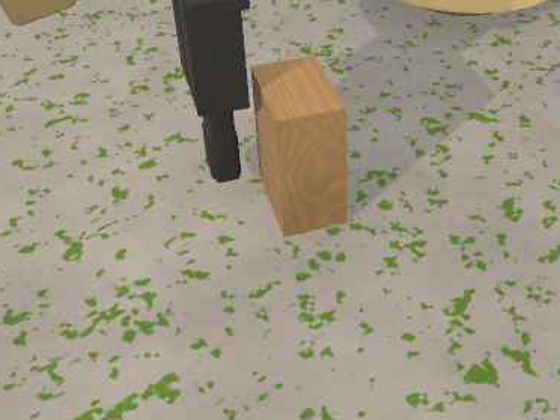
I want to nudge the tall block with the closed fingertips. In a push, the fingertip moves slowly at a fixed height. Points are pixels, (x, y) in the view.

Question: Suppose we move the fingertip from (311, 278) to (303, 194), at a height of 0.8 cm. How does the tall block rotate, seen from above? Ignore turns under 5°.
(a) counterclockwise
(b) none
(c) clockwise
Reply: b
